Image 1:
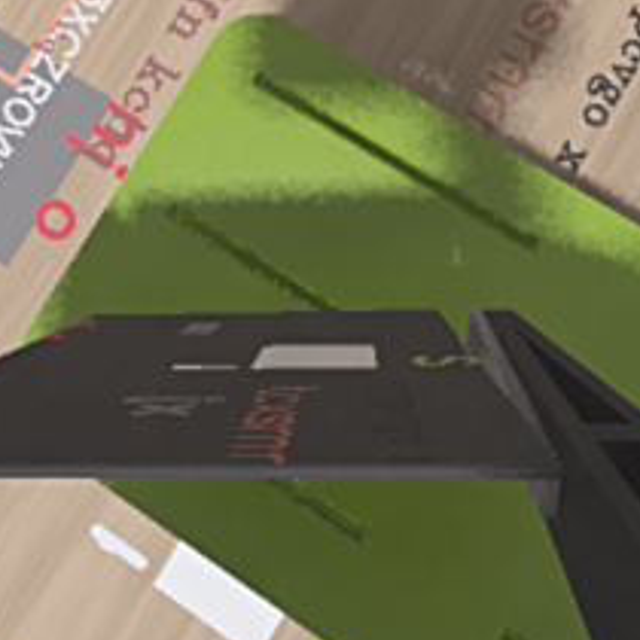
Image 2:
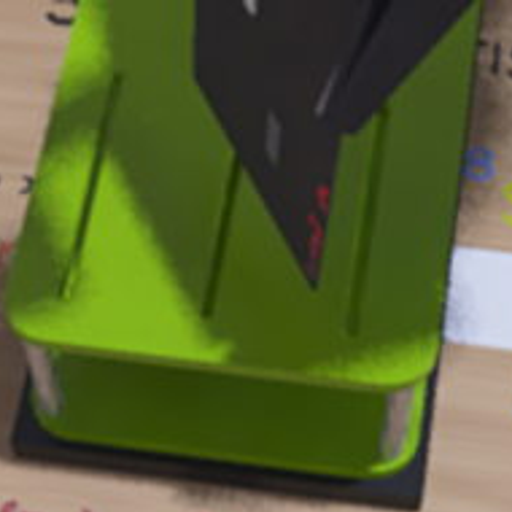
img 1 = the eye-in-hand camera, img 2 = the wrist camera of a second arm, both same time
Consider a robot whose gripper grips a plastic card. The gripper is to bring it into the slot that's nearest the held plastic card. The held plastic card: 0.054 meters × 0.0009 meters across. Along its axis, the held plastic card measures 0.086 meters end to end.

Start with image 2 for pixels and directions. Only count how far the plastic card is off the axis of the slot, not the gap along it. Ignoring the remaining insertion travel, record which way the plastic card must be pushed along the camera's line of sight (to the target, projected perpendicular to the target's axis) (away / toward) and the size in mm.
Away, 5.2 mm
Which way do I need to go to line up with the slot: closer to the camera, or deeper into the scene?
Deeper into the scene.
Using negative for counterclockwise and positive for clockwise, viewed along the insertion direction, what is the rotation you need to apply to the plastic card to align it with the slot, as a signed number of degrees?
+33°
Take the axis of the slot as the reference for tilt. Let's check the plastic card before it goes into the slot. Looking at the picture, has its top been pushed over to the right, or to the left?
Right
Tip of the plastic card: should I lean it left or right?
Right.
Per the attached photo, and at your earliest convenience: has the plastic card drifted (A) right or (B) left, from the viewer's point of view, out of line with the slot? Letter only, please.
A
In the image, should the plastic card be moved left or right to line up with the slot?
Left
